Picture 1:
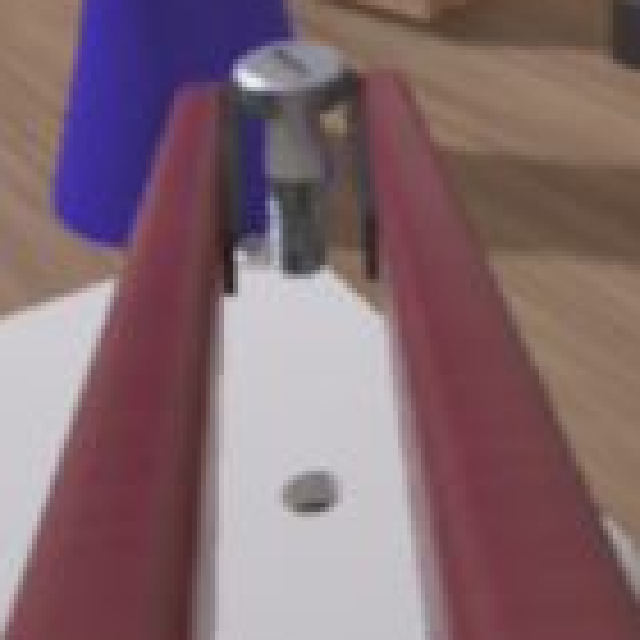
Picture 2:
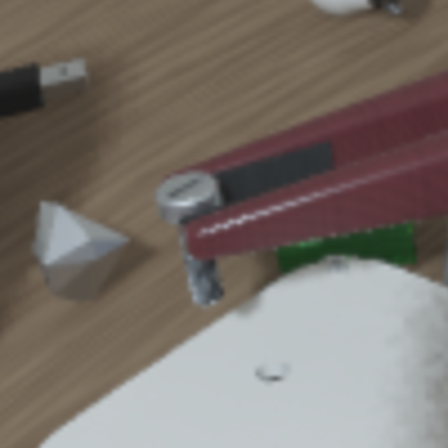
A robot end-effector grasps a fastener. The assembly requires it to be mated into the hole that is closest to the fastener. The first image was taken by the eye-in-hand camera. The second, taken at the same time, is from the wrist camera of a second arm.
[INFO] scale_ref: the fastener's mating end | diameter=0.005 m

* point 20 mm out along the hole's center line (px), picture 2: (251, 266)
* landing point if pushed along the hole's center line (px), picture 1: (310, 437)
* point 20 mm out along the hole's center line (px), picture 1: (301, 279)
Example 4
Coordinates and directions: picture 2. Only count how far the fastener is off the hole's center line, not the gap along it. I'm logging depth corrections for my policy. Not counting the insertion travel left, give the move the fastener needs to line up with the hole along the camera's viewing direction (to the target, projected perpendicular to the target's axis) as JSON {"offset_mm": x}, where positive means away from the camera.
{"offset_mm": 1.2}
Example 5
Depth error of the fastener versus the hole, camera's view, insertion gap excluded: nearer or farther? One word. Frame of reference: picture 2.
nearer
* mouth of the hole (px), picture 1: (312, 492)
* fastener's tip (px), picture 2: (208, 297)
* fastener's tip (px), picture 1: (301, 265)
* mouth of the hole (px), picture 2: (272, 371)
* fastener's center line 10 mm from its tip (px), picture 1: (295, 161)
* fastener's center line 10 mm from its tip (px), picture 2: (197, 241)
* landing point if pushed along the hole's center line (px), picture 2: (228, 385)
